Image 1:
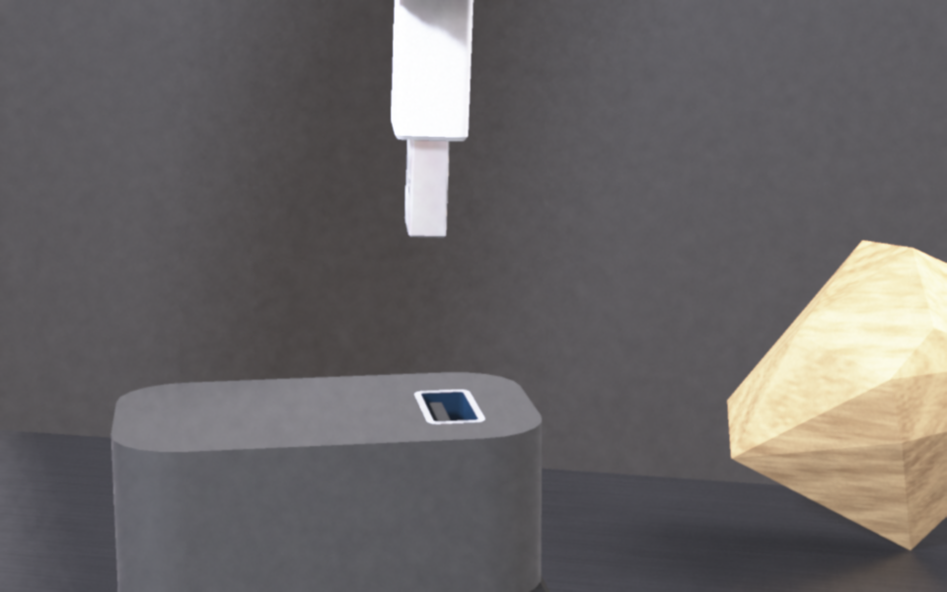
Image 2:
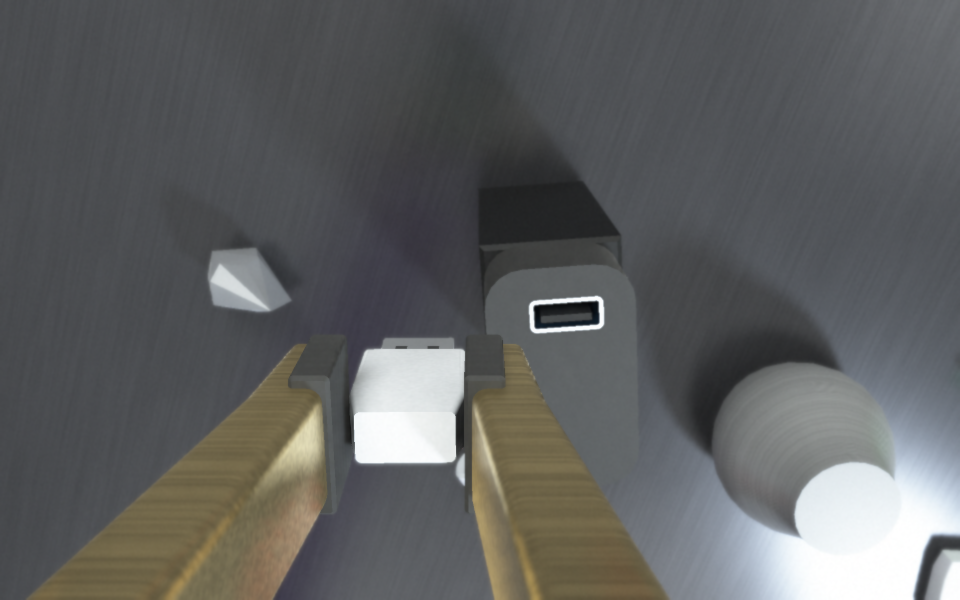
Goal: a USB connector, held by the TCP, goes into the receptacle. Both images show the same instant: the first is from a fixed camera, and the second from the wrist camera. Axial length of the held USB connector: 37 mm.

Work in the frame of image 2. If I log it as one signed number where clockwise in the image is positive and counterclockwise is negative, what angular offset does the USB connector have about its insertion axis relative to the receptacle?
4°

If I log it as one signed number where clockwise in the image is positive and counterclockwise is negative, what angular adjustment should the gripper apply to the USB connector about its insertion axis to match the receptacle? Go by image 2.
-4°

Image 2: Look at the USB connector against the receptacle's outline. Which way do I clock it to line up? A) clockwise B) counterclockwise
B

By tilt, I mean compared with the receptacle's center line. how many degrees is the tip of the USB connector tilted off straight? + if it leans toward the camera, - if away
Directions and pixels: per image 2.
-2°

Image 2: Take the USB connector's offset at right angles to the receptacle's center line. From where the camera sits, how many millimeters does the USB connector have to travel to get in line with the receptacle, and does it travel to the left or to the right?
27 mm, to the right

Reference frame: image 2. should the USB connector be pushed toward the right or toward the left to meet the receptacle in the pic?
toward the right

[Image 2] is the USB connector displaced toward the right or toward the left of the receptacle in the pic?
toward the left
